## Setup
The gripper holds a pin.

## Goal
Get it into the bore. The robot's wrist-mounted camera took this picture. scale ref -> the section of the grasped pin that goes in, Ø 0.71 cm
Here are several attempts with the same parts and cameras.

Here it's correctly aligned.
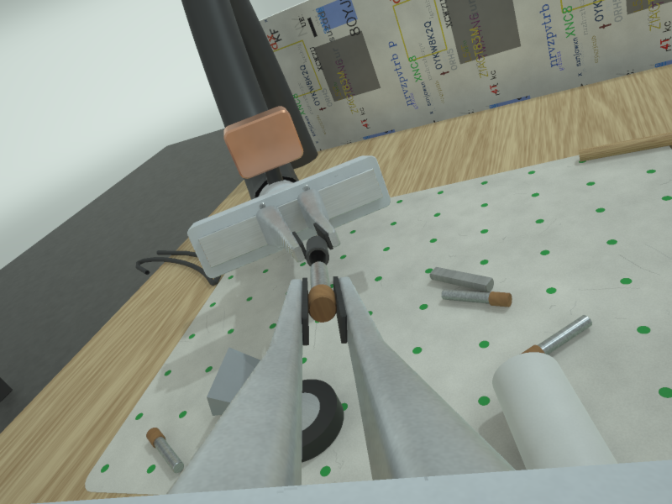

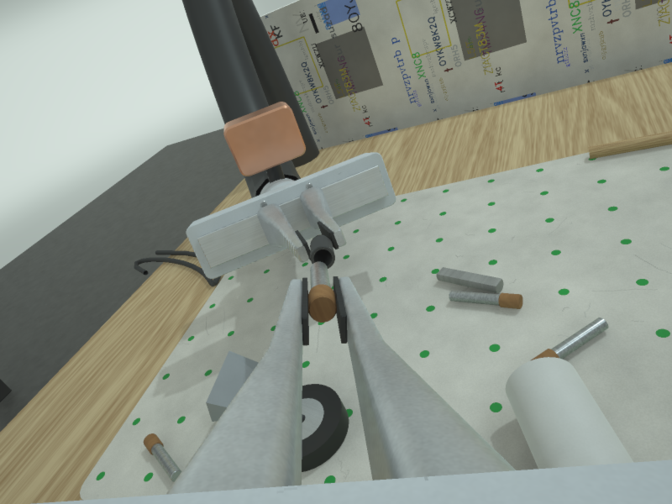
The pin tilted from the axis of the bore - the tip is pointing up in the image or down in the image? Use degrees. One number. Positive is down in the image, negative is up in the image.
0

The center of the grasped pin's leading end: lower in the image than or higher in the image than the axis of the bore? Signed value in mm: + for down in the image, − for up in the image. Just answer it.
2.8

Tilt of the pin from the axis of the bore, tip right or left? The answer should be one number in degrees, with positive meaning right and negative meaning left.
0

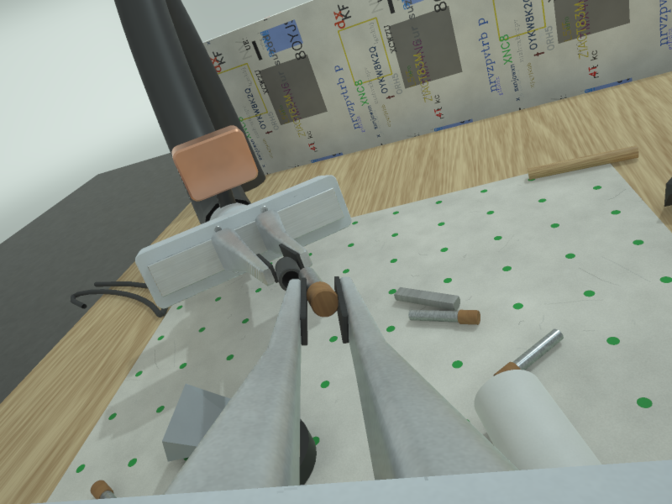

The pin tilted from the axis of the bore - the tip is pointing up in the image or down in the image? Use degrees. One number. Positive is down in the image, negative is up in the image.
2

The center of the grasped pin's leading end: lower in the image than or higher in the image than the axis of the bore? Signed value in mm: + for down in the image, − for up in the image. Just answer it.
-2.4

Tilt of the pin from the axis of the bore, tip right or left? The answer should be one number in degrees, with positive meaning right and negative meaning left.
0

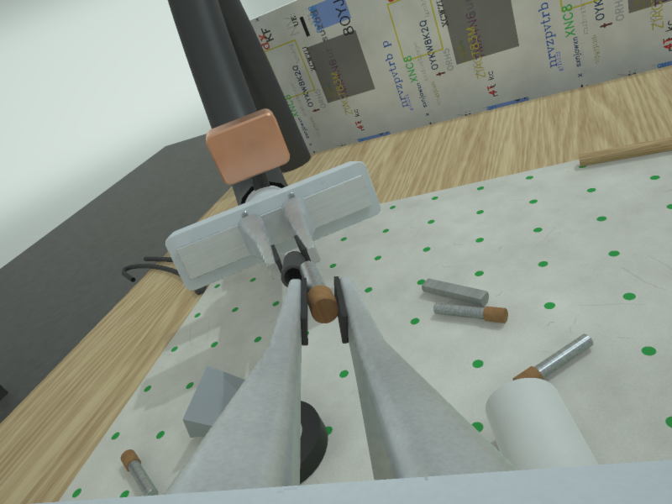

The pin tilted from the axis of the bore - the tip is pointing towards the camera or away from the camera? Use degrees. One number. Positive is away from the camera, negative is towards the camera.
-1

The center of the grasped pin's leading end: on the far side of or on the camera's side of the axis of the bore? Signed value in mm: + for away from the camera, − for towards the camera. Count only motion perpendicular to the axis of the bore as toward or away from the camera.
-3.7

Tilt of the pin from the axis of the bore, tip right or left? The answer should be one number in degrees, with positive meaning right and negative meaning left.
-6

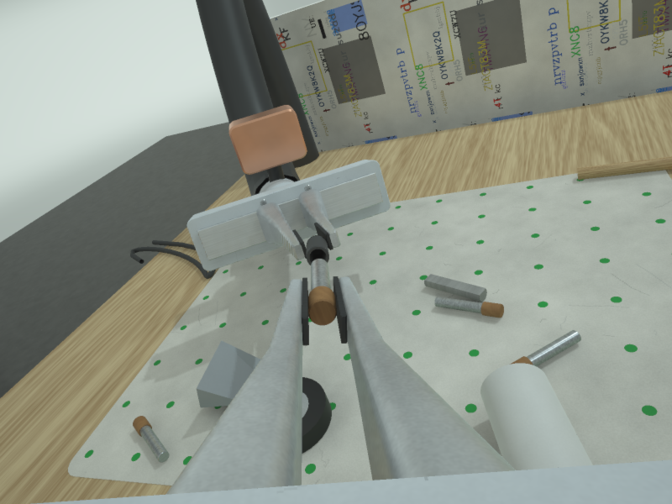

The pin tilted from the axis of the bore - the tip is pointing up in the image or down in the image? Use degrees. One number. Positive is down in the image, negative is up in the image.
-3

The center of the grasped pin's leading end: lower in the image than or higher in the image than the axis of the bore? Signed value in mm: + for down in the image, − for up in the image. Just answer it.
-1.7

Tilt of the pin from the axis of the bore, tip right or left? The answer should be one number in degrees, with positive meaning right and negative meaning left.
0

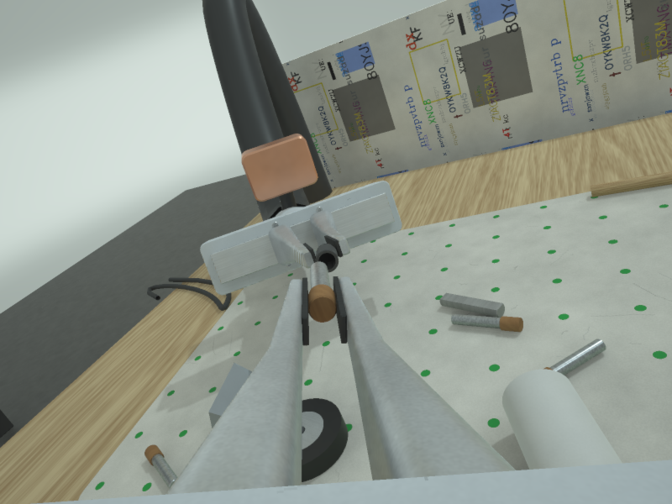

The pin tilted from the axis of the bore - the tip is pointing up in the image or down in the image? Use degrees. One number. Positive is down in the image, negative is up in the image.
-6

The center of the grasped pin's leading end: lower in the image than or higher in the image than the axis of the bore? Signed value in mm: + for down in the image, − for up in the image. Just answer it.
0.3

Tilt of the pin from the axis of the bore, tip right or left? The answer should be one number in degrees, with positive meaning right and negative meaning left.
-2

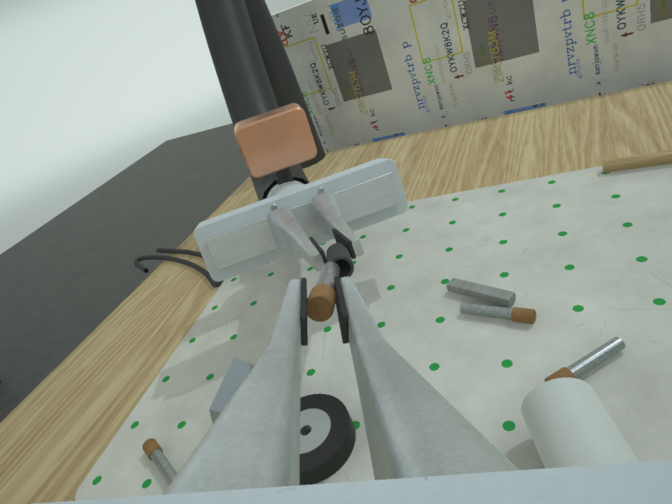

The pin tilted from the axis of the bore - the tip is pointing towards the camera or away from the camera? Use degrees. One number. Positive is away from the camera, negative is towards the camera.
2

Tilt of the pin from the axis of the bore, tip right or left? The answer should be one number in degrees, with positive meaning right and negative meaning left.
7

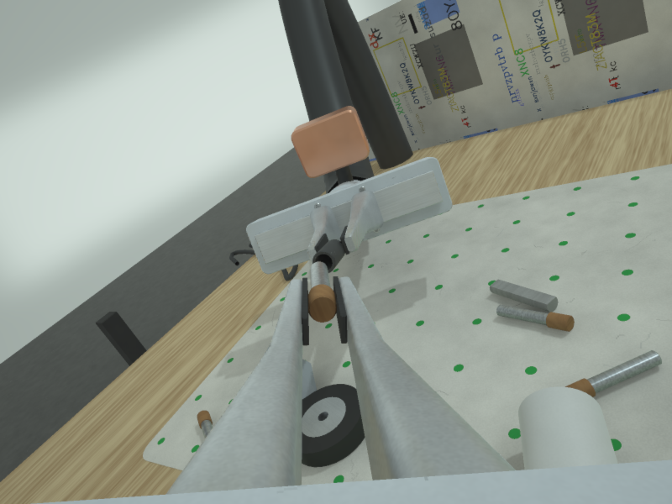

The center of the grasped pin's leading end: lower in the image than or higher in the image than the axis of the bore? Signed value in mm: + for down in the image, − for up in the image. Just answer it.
-0.7

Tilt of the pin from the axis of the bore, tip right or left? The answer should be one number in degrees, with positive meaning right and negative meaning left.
-15
